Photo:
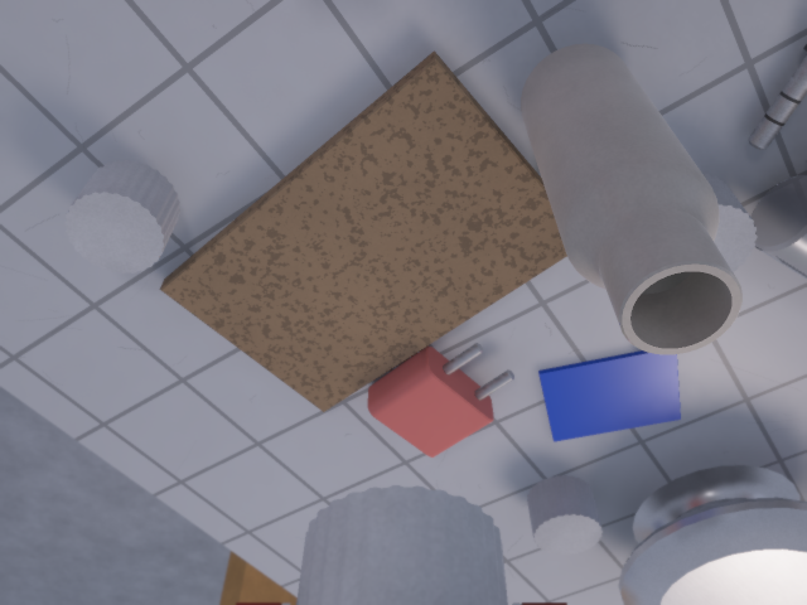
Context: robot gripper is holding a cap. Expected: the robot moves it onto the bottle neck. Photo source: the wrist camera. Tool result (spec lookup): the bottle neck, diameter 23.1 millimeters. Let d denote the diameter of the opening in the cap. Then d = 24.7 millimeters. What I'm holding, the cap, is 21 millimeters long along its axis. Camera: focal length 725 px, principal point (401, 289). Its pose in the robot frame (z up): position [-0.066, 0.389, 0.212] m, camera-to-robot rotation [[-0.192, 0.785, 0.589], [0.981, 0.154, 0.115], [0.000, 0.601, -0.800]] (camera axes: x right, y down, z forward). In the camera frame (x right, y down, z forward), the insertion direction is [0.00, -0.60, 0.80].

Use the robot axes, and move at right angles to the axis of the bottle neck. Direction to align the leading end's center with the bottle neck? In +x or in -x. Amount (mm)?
-x, 22.2 mm

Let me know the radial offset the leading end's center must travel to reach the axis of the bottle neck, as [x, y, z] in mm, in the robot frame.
[-22.2, 49.9, 0.0]

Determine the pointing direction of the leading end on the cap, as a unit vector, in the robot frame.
[-0.05, 0.01, -1.00]

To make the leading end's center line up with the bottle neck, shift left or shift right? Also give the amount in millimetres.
Right, 54.5 mm

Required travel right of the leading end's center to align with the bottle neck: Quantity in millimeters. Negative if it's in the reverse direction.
54.5

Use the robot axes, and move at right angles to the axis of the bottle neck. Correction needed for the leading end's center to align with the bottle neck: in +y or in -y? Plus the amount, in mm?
+y, 49.9 mm

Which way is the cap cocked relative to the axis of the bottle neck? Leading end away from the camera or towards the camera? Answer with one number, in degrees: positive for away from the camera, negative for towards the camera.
-2

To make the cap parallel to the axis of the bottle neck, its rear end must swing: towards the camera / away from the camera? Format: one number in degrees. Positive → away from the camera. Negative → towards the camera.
-2

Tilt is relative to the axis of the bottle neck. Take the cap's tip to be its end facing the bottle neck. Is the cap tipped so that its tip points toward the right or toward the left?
Its tip points toward the right.

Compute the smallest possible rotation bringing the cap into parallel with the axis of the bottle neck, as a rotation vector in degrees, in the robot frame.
[-1, -3, 0]
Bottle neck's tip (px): (680, 311)
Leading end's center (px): (403, 543)
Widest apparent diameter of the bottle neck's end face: 122 px
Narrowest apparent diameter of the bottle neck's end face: 85 px
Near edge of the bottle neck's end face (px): (677, 266)
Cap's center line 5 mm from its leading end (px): (402, 574)
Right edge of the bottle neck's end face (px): (741, 298)
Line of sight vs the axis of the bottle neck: 43°
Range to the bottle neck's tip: 14.9 cm
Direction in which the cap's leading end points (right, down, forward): [0.02, -0.64, 0.77]
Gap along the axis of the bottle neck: 42.3 mm
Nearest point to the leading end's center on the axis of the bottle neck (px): (770, 494)
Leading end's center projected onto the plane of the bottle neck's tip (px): (403, 358)
